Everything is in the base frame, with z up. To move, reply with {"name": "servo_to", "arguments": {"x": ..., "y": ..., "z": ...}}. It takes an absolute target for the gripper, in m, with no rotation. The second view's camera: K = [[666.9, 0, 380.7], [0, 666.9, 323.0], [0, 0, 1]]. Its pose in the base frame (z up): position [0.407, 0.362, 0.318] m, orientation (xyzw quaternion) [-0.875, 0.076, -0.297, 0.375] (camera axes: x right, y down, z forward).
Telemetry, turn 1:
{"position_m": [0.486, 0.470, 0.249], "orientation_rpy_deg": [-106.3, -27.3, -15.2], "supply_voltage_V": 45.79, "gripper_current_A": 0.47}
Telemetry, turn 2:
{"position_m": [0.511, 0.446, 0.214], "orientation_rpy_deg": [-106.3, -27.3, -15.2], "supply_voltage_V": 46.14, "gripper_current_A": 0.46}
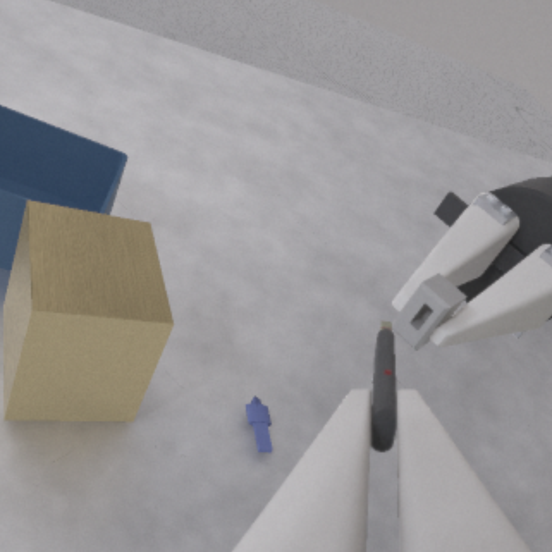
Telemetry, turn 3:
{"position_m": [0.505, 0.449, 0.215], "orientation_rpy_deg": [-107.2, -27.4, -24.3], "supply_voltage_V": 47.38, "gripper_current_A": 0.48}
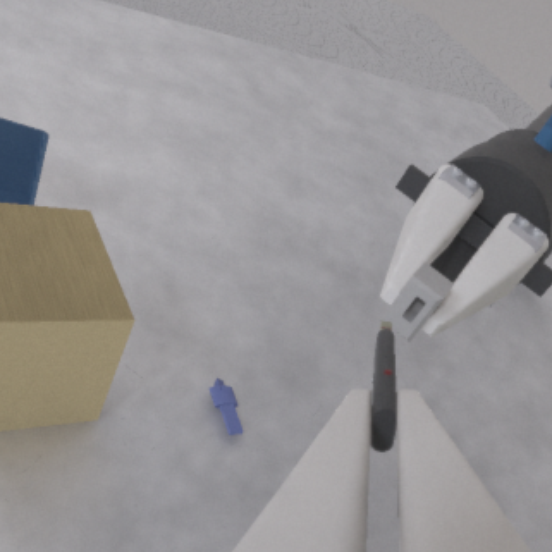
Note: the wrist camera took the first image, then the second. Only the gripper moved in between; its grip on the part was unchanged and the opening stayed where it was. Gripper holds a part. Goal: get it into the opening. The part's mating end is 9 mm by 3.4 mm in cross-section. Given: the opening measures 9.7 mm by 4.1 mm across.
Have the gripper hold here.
{"name": "servo_to", "arguments": {"x": 0.505, "y": 0.449, "z": 0.215}}

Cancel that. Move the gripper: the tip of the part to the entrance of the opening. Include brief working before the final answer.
Now at [0.505, 0.449, 0.215]
Move by [0.018, 0.013, 0.001]
x: 0.505 + 0.018 = 0.523
y: 0.449 + 0.013 = 0.462
z: 0.215 + 0.001 = 0.216
So: {"name": "servo_to", "arguments": {"x": 0.523, "y": 0.462, "z": 0.216}}
